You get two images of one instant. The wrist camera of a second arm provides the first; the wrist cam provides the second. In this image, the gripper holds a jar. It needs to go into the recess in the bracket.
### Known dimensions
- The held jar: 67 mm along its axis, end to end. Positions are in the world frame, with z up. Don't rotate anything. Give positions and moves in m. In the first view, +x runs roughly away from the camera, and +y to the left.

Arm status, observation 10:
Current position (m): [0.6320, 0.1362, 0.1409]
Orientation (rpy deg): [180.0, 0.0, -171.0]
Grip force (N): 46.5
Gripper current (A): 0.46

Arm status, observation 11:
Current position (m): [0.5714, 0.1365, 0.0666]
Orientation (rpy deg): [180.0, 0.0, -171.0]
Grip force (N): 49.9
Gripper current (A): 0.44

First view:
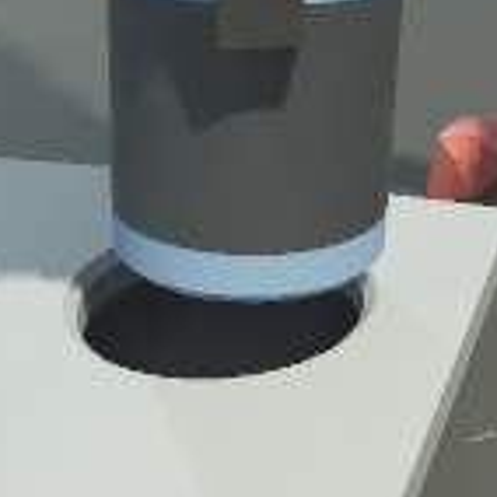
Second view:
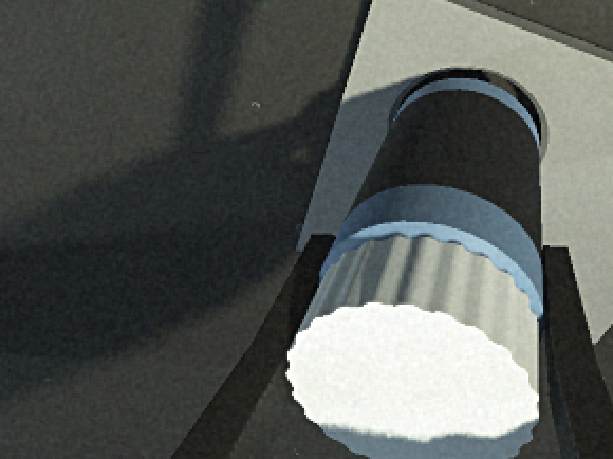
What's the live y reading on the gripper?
0.1365 m
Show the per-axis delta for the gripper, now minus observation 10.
[-0.0606, 0.0003, -0.0743]
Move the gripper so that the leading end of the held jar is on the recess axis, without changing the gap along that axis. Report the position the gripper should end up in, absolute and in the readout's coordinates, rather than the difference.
[0.5707, 0.1414, 0.0666]
